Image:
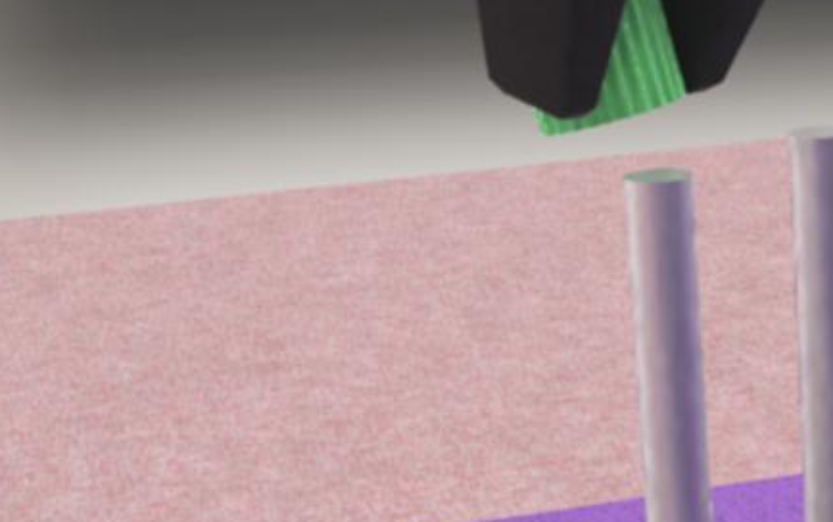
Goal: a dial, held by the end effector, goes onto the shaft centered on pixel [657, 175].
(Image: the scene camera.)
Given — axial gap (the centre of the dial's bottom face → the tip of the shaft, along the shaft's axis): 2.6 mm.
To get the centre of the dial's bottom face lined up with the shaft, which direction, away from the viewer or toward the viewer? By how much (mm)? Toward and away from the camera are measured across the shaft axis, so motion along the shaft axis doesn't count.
18.7 mm toward

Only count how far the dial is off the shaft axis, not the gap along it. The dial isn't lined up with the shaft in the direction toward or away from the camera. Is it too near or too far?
Too far

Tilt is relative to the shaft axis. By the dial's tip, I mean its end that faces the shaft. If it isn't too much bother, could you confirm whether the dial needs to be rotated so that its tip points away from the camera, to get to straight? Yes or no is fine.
Yes

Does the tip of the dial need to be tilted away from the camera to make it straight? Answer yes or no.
yes

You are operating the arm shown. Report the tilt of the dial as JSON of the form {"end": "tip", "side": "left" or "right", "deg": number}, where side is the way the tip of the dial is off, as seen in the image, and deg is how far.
{"end": "tip", "side": "right", "deg": 12}

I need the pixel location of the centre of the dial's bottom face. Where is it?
[613, 114]

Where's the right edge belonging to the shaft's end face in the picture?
[692, 173]

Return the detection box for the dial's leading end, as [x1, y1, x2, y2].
[546, 95, 679, 134]

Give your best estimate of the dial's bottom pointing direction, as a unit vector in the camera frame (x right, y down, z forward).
[0.26, 0.93, 0.28]

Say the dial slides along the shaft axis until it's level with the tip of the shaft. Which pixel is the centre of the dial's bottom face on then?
[615, 140]
